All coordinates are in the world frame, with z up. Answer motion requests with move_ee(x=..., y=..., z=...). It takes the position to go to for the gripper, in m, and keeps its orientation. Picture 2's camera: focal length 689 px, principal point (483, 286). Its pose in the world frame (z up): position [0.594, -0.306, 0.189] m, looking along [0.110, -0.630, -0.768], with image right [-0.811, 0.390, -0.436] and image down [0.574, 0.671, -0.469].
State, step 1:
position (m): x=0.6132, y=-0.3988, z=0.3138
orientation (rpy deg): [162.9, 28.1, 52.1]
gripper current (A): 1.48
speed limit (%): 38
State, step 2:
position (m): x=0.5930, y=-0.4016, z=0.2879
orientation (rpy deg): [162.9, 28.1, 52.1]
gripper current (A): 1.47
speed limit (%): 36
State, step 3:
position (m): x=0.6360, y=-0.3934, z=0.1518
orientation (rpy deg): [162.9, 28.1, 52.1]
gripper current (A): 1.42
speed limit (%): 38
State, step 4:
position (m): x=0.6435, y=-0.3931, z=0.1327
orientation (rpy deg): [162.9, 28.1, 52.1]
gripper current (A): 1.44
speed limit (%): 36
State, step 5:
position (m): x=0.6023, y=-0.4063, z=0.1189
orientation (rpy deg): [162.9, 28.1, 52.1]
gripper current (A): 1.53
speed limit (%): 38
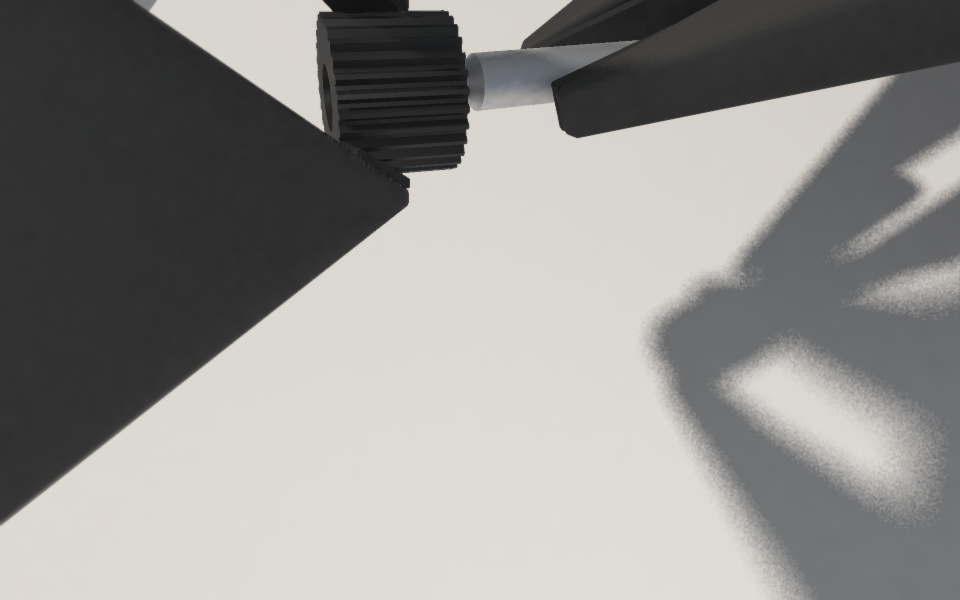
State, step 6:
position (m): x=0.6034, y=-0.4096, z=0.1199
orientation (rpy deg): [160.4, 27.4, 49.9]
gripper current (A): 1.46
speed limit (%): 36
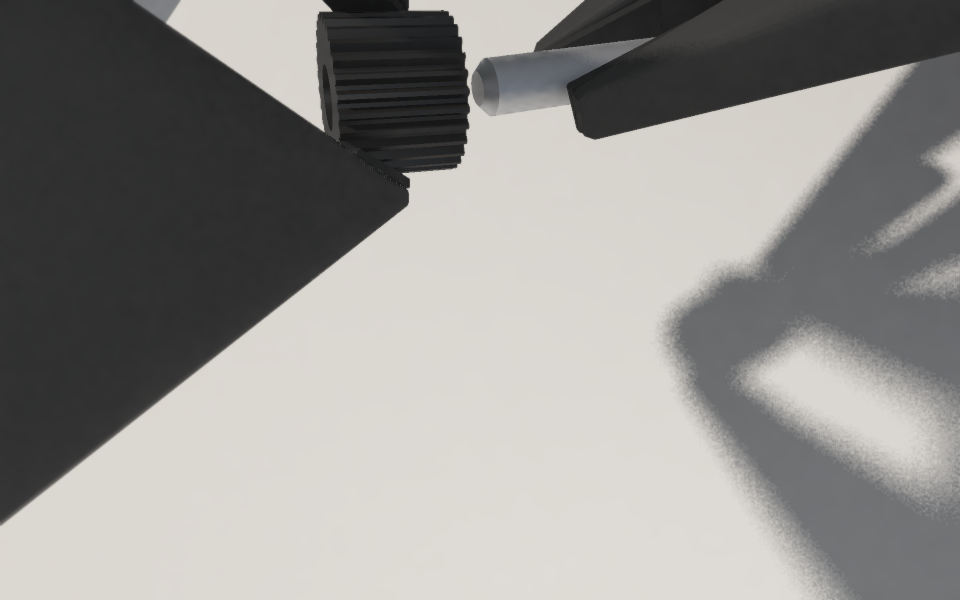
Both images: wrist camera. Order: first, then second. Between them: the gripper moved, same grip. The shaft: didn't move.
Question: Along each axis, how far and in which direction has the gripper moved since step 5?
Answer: x=0.0011, y=-0.0033, z=0.0010
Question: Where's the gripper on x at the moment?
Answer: 0.6034
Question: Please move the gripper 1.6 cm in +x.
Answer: move_ee(x=0.6194, y=-0.4096, z=0.1199)
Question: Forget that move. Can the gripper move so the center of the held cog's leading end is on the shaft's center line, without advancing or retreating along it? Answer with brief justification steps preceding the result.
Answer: Now at x=0.6034, y=-0.4096, z=0.1199
Move by x=0.0001, y=0.0000, z=-0.0001
x: 0.6034 + 0.0001 = 0.6035
y: -0.4096 + 0.0000 = -0.4096
z: 0.1199 - 0.0001 = 0.1198
Answer: move_ee(x=0.6035, y=-0.4096, z=0.1198)
